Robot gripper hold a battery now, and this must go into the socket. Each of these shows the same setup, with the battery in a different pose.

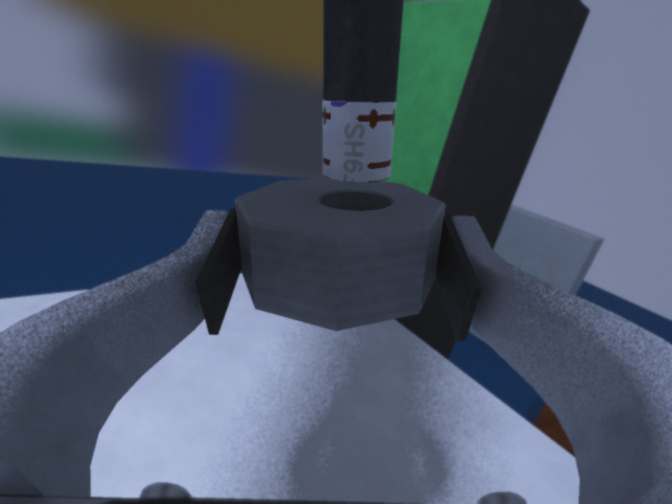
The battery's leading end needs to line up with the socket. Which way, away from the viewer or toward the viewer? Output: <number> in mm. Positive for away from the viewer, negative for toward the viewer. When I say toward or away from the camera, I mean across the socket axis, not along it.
0.0
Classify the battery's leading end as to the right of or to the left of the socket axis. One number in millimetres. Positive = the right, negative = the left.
0.0
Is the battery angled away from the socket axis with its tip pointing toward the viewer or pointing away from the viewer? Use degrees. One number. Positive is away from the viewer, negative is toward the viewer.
0
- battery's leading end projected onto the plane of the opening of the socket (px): [355, 199]
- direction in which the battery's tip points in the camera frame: [-0.02, 0.92, 0.40]

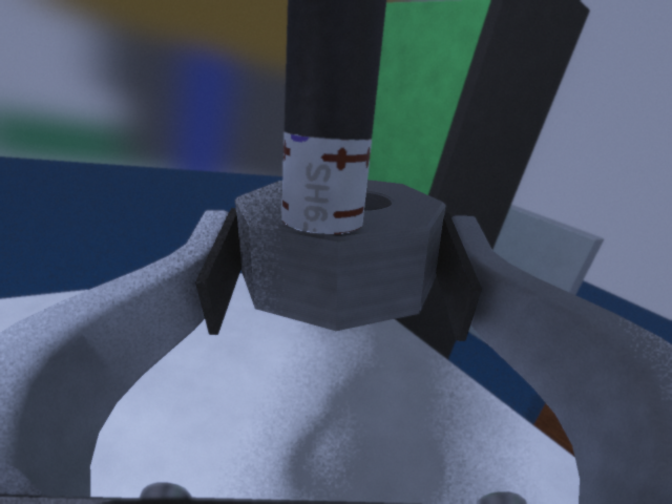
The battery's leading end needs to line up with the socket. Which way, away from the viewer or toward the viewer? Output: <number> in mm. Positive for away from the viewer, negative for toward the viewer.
21.6
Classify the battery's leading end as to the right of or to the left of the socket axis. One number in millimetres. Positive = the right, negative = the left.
-8.1
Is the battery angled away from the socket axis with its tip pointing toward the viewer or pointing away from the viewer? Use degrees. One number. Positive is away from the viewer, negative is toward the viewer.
-2
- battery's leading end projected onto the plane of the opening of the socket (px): [322, 224]
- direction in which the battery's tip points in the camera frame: [-0.08, 0.93, 0.37]

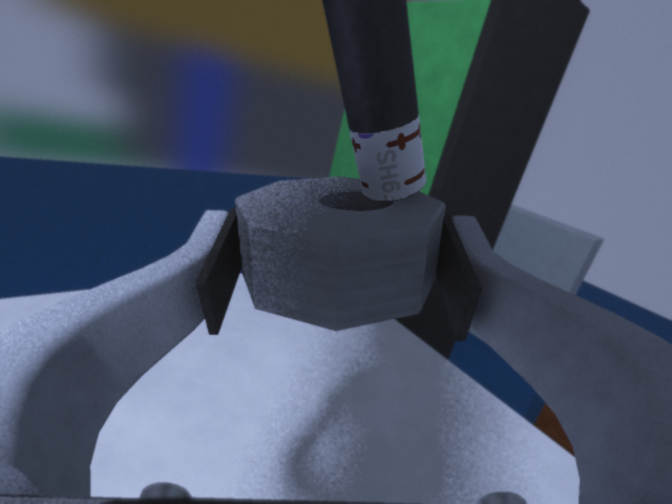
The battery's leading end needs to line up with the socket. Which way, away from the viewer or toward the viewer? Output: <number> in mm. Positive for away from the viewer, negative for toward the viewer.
-6.1
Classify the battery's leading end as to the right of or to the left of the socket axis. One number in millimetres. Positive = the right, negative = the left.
10.6
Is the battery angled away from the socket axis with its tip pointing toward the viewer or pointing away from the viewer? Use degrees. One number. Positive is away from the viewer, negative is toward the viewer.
11
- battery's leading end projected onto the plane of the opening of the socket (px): [393, 195]
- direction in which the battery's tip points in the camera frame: [0.22, 0.81, 0.54]

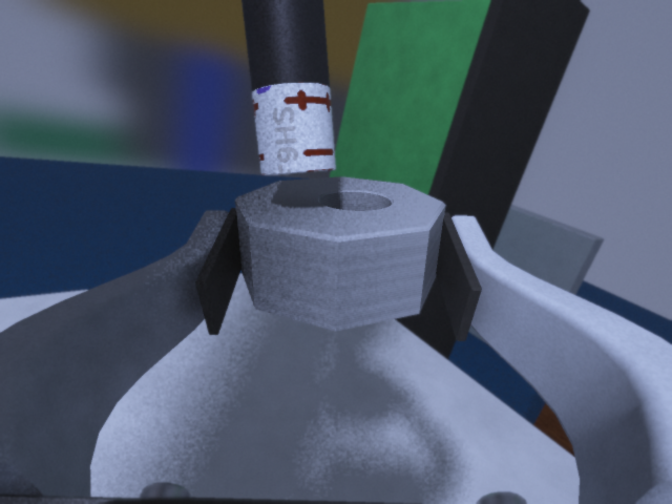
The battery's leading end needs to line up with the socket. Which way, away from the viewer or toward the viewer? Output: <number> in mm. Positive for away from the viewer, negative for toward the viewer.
9.1
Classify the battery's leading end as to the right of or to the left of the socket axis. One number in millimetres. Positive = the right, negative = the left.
-14.8
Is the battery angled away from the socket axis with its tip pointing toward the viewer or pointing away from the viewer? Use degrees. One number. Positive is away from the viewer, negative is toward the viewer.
-12
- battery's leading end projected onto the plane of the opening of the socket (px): [299, 208]
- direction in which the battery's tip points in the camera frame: [0.08, 0.97, 0.21]

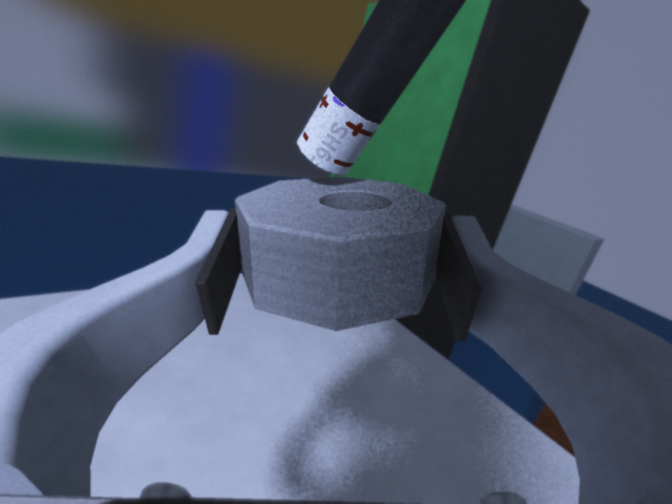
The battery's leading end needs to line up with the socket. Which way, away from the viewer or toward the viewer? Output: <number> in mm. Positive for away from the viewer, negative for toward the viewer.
-19.1
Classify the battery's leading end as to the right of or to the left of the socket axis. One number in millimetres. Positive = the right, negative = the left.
-10.1
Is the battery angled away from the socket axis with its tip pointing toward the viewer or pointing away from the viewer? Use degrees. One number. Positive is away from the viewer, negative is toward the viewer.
12
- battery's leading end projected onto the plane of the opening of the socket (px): [322, 182]
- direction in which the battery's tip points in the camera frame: [-0.53, 0.69, 0.50]

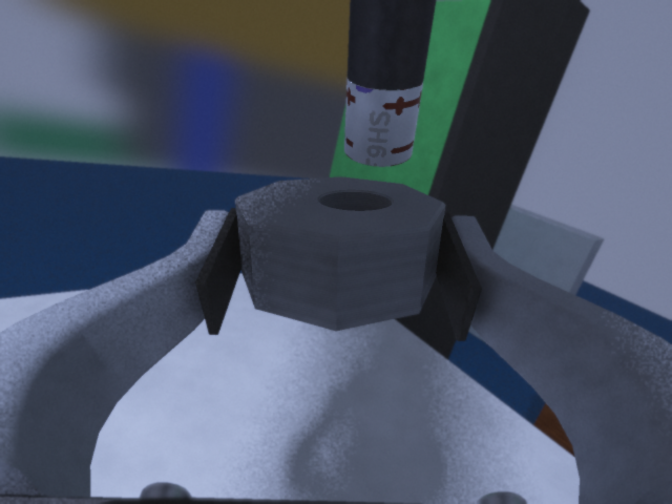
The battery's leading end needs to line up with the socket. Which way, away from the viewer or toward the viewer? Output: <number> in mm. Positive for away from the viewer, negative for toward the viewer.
-3.4
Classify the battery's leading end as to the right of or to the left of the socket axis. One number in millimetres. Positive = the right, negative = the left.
5.5
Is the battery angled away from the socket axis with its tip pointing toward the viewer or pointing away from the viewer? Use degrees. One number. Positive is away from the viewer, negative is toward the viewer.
16
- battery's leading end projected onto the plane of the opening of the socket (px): [375, 196]
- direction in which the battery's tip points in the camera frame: [-0.02, 0.77, 0.64]

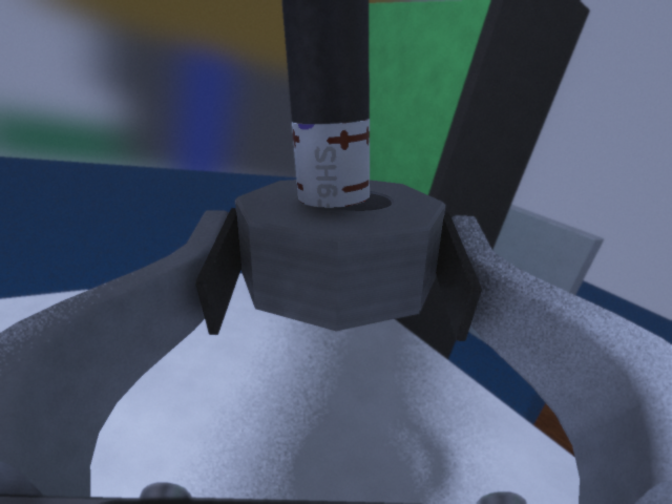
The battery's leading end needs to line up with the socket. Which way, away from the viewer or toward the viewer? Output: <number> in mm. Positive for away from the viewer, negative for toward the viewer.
8.3
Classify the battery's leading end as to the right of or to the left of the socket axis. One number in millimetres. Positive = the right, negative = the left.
-5.7
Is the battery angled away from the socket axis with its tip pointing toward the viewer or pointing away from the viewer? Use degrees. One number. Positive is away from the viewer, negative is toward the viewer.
1
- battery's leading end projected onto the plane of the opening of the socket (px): [333, 207]
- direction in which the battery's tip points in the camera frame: [0.04, 0.91, 0.41]

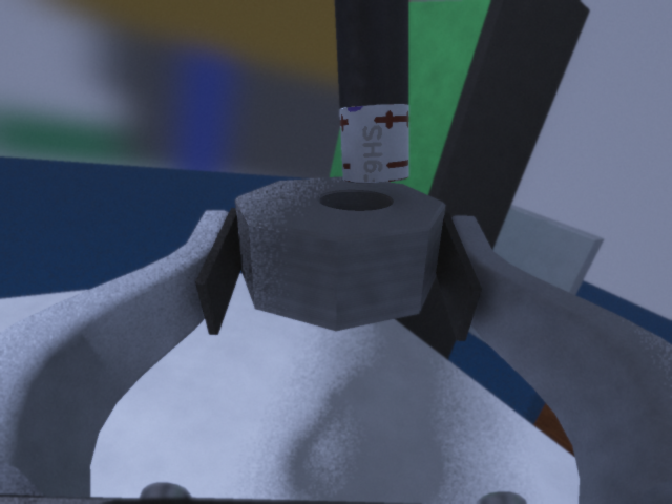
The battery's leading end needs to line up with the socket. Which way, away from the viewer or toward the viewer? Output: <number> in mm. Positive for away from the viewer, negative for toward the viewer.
-3.6
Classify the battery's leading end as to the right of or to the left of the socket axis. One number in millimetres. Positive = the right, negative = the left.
5.3
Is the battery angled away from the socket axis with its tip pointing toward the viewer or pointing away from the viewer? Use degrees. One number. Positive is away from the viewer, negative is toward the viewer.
-6
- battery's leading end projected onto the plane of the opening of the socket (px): [374, 196]
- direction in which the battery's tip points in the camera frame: [0.05, 0.96, 0.29]
